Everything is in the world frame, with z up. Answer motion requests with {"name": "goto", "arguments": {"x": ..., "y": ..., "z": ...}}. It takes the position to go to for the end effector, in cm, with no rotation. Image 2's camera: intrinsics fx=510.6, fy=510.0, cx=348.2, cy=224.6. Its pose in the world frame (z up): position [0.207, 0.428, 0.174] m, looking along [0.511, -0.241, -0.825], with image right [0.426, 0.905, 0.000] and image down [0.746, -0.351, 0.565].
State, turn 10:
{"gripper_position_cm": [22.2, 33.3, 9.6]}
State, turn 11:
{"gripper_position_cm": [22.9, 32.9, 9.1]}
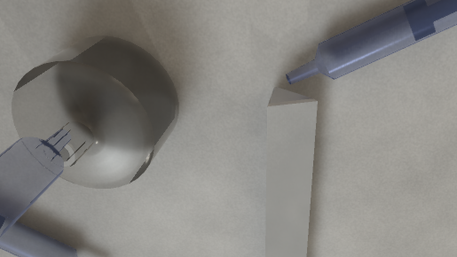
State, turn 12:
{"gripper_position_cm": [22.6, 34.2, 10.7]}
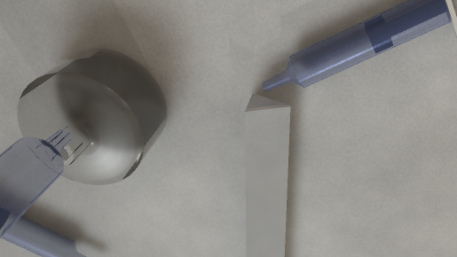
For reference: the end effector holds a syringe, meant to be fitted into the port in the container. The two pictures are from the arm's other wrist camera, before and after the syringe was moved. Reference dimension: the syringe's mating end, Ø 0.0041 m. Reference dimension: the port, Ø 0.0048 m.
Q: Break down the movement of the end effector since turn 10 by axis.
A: [0.4, 0.9, 1.1]
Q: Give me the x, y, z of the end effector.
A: [22.6, 34.2, 10.7]
